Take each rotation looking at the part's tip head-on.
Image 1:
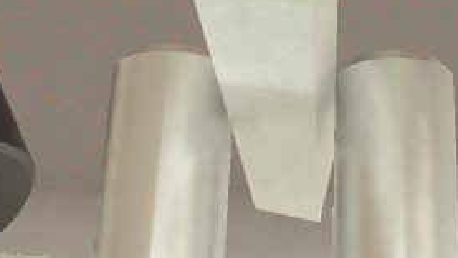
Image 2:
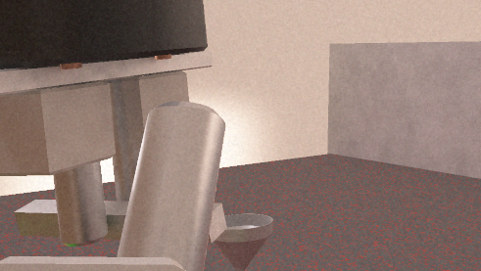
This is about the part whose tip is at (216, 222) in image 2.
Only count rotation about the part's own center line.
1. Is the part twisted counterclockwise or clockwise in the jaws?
Counterclockwise
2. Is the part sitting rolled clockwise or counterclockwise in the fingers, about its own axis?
Counterclockwise
